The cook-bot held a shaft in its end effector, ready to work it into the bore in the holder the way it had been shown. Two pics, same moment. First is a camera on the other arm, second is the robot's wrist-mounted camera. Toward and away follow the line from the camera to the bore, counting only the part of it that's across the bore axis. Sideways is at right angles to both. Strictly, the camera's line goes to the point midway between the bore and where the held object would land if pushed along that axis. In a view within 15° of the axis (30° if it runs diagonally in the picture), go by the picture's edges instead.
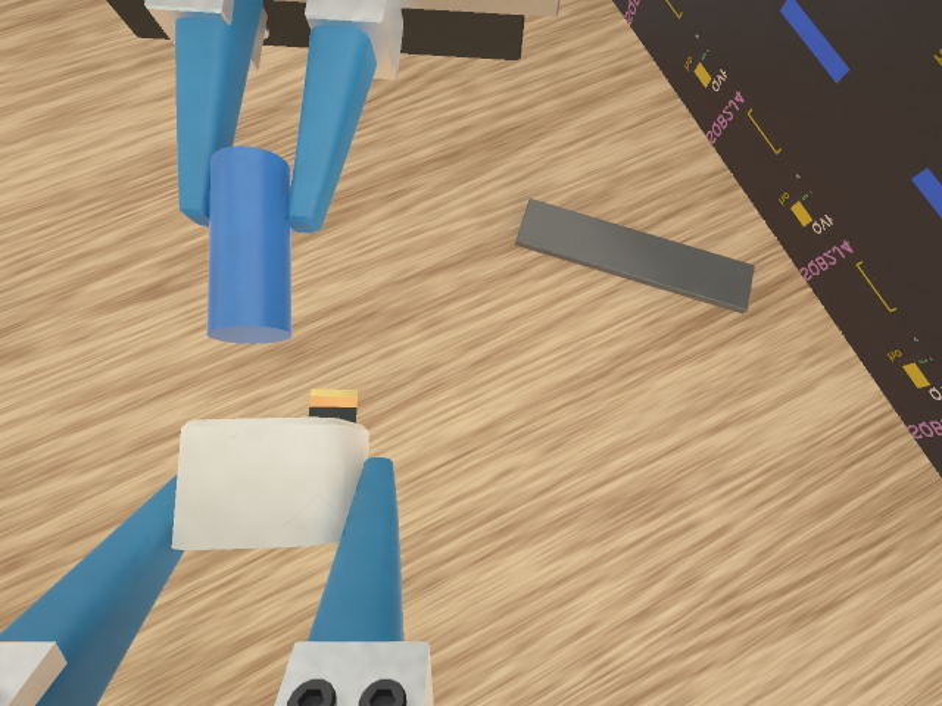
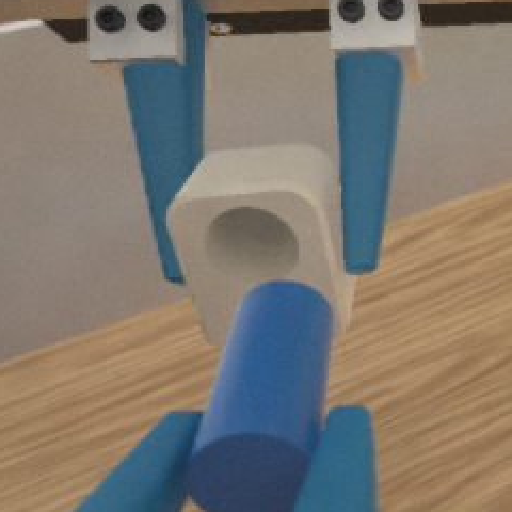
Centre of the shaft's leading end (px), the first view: (250, 335)
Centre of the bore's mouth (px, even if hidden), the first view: (276, 422)
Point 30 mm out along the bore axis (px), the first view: (283, 271)
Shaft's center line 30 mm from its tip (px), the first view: (251, 200)
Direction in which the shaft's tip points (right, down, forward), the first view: [0.07, 0.98, -0.19]
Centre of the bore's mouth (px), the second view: (252, 248)
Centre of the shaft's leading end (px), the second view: (285, 320)
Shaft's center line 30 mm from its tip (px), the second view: (260, 438)
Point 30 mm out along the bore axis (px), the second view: (212, 339)
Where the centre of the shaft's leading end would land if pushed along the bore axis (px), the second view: (301, 268)
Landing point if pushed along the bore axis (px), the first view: (245, 424)

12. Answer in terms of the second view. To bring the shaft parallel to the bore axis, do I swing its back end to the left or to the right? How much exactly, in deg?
Left, 3°

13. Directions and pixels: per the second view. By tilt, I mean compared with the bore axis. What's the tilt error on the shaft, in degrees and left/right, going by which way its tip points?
3° left

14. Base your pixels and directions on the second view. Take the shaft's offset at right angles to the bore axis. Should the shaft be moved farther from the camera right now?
No

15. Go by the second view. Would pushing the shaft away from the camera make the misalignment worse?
Yes
